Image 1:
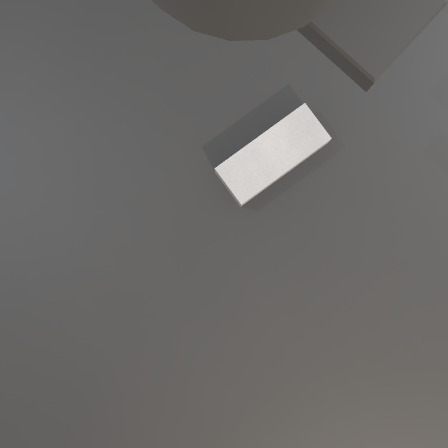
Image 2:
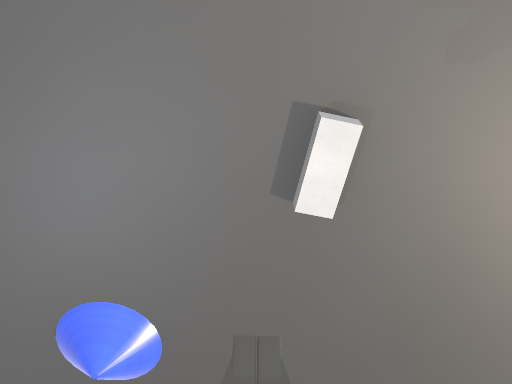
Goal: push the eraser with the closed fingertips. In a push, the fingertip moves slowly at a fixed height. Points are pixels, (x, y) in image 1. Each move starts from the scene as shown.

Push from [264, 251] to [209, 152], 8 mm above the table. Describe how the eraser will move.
It slides, and turns clockwise by about 50° (seen from above).

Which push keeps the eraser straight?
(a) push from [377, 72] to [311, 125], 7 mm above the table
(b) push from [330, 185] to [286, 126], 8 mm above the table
(a)

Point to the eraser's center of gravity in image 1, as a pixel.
[272, 155]

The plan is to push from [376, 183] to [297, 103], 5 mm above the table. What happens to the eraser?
It slides, and turns counterclockwise by about 45° (seen from above).

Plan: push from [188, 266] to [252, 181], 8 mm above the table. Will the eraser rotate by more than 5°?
No

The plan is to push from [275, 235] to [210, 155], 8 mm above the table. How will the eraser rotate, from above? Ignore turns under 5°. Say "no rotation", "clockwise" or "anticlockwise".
clockwise

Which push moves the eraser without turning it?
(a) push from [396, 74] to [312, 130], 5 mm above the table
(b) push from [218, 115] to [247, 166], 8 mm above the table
(a)

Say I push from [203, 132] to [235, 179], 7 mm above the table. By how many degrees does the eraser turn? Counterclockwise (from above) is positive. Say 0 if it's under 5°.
27

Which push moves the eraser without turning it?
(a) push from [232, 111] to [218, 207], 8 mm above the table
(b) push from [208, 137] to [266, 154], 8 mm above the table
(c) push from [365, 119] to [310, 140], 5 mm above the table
(c)
